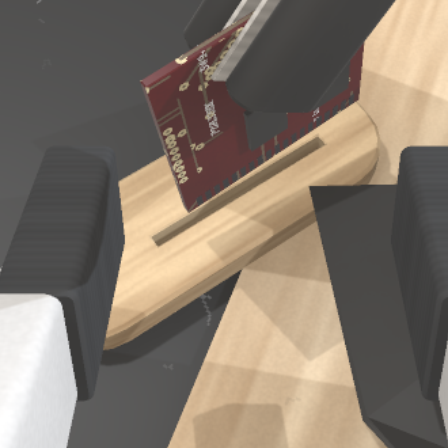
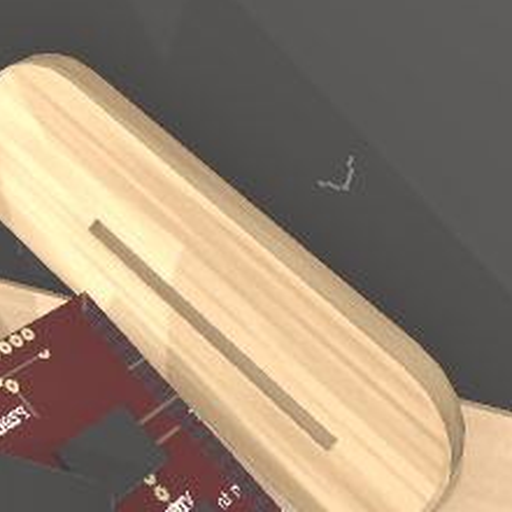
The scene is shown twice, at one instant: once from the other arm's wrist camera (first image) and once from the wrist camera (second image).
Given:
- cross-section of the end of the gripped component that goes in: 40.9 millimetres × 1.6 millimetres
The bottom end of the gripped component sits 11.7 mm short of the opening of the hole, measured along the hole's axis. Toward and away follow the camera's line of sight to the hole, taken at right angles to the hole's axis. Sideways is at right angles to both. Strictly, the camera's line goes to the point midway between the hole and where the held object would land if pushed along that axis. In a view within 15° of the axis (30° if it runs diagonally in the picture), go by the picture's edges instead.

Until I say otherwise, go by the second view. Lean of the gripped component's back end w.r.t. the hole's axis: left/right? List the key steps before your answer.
Leading end at (192, 415)
10 mm back along its center line: (147, 449)
If it were straight, that would be at (155, 455)
The difference has a component of 9.2 px left
At about 9.08 px/mm, that's 9.2 / 9.08 = 1.0 mm
Its back end leans asin(1.0 / 10) = 6° that way, so its leading end points right
Answer: Left
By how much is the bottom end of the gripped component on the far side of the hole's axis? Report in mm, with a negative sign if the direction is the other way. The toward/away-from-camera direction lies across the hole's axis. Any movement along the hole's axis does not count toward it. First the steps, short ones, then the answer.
The second view: leading end at (192, 415), hole at (203, 328)
The first view: leading end at (273, 152), hole at (241, 188)
Let g be the gap along the axis, d the offset away from the second view's camera, and s the offset to the right in the second view
s ≈ 6.3 mm
In the second view it looks 8.4 mm out along the axis: 0.61 g + 0.79 d - 0.02 s = 8.4
In the first view it looks 6.9 mm out along the axis: 0.49 g - 0.77 d + 0.4 s = 6.9
Solving: g = 11.7 mm, d = 1.8 mm
Answer: 1.8
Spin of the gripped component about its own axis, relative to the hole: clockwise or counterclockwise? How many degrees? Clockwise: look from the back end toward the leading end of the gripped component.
0°
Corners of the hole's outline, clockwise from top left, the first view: (150, 236), (318, 135), (325, 143), (157, 246)
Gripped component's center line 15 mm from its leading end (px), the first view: (270, 115)
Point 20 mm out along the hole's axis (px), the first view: (240, 135)
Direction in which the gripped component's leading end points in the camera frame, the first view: [0.06, 0.44, 0.90]
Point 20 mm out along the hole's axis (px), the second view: (132, 397)
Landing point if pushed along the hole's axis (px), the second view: (230, 373)
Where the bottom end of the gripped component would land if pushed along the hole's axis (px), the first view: (272, 182)
